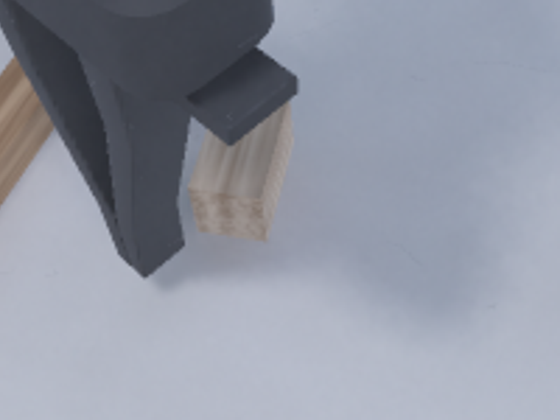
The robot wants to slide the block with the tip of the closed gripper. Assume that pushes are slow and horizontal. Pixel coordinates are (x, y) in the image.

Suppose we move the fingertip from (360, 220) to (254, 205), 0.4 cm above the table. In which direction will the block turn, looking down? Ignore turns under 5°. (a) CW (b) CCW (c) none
a
